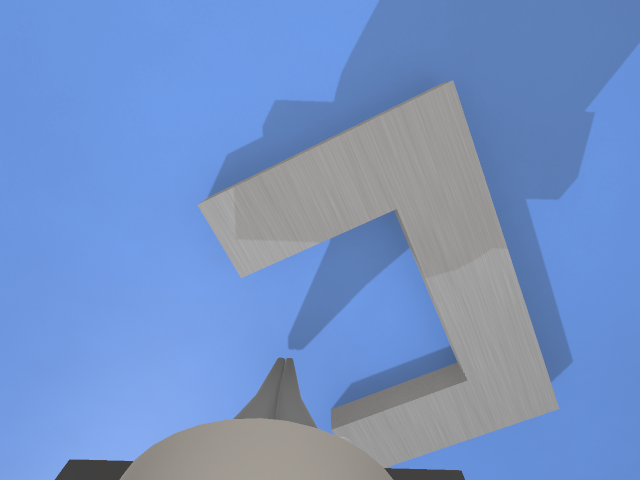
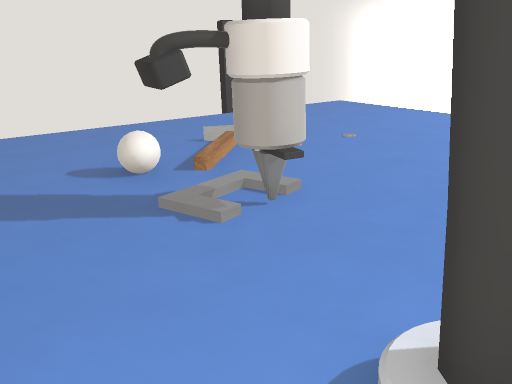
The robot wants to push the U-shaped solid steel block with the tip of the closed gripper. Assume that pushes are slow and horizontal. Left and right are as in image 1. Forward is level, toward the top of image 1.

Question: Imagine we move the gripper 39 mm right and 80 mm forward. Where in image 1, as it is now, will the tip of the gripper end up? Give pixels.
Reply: (404, 142)

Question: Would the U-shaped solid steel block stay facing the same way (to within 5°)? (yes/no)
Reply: no

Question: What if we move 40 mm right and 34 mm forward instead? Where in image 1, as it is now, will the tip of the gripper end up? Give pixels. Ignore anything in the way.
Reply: (397, 282)
